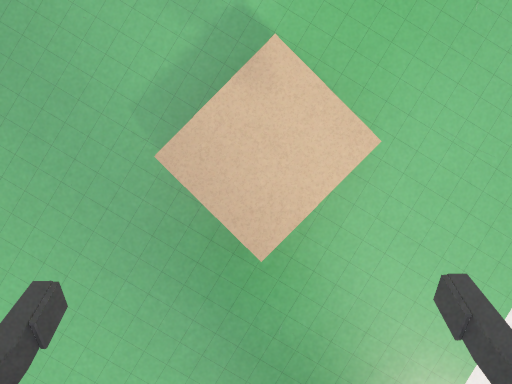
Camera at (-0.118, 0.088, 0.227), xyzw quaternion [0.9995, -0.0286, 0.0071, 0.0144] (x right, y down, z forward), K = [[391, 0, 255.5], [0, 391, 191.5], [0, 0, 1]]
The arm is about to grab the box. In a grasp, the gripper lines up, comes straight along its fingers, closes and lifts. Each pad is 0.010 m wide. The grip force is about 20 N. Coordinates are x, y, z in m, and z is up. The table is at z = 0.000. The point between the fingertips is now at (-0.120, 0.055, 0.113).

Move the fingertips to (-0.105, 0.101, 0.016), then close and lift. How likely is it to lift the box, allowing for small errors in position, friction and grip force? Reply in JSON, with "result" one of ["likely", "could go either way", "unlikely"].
{"result": "unlikely"}

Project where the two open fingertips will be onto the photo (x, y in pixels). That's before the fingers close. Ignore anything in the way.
(169, 155) and (373, 152)

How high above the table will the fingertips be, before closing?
0.016 m
